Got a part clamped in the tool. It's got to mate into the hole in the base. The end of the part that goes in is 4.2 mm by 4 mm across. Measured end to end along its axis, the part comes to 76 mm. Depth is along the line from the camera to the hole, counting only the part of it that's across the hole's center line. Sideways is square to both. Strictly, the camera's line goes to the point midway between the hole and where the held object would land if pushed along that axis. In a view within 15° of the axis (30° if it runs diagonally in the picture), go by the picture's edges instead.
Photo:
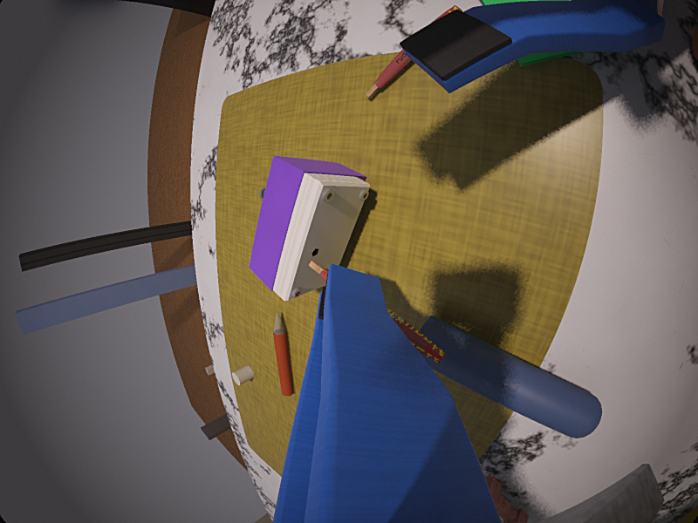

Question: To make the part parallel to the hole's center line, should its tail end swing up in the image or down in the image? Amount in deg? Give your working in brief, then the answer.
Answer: Tip at (311, 263)
50 mm back along its center line: (393, 323)
If it were straight, that would be at (391, 326)
The difference has a component of 3.6 px up in the image
At about 2.32 px/mm, that's 3.6 / 2.32 = 1.6 mm
Its tail end leans asin(1.6 / 50) = 2° that way, so its tip points down in the image
Answer: down, 2 degrees
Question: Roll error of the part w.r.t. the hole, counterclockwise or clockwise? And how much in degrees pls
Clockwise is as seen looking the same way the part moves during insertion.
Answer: Hard to tell from this view: probably between 30 degrees clockwise and 23 degrees counterclockwise. I'd look again from closer, or from another side.
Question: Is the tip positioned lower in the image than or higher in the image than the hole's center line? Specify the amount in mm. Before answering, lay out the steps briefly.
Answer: Tip at (311, 263), hole at (315, 252)
Gap along the axis ≈ 1.6 mm
Pushed straight in, it lands at (309, 261)
Its miss has a component of 10.9 px down in the image
Scale that way ≈ 2.0 px/mm
Offset = 10.9 / 2.0 = 5.4 mm
Answer: lower, 5.4 mm
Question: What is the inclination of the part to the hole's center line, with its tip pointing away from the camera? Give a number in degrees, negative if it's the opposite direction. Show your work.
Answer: If it were straight, the part would be seen about 59° from end-on
It's seen about 61° from end-on
Its tail end leans 61 - 59 = 2° farther from the camera, so its tip points closer to the camera
Answer: -2
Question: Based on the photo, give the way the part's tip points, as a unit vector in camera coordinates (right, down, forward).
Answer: [-0.76, -0.52, 0.40]
